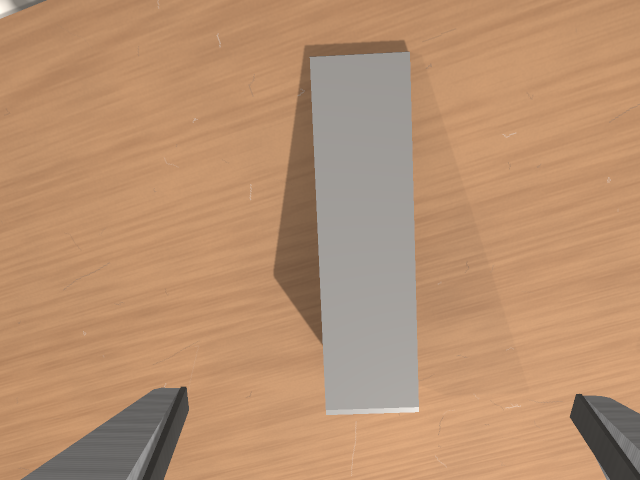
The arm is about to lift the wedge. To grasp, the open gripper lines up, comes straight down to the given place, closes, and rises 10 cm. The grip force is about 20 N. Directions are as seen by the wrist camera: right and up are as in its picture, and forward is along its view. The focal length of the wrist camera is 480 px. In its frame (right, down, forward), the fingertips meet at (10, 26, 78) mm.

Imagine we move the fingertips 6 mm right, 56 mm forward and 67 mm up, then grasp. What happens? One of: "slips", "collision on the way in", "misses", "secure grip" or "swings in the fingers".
misses

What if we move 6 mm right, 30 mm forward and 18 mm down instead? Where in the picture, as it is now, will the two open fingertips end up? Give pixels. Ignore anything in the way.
(251, 433) and (527, 438)

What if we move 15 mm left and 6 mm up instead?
(92, 360) and (476, 367)

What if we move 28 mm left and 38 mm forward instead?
(113, 346) and (370, 350)

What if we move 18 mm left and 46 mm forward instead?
(167, 339) and (408, 343)

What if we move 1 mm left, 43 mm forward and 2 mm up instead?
(229, 334) and (477, 338)
